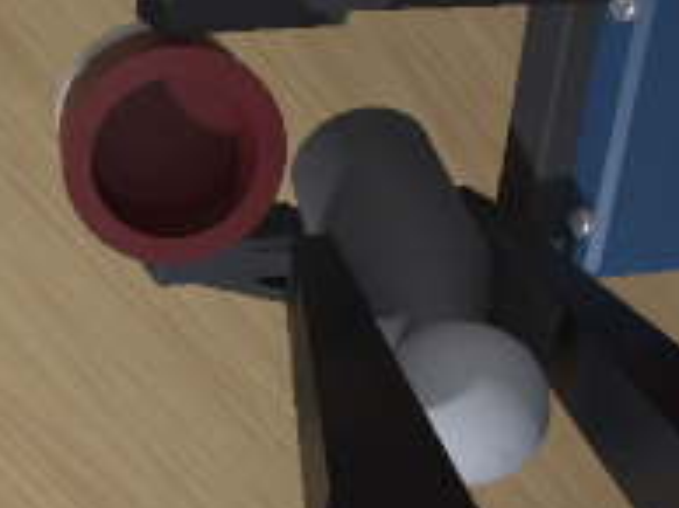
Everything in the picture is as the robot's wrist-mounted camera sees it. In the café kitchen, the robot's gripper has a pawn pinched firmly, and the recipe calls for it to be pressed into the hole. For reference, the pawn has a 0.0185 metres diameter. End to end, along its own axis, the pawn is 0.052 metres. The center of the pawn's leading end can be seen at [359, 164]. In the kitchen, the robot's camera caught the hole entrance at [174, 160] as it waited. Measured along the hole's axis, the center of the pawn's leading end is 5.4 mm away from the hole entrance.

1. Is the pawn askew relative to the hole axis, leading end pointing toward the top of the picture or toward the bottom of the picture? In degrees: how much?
Up, 16.6°
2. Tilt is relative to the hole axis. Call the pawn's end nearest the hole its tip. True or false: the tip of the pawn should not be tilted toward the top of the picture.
True
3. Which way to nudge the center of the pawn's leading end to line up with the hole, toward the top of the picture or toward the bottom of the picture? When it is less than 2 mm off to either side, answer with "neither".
neither
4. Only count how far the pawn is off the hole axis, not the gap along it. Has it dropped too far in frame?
No
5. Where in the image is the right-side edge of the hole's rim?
[258, 160]
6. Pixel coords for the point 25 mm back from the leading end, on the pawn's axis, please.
[410, 284]
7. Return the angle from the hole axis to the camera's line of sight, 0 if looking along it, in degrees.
18.7°
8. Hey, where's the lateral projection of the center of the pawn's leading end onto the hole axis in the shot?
[180, 171]
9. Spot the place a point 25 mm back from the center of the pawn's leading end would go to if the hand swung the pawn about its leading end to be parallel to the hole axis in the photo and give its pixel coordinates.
[428, 229]
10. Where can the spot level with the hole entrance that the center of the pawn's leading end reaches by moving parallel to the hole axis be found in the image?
[347, 153]
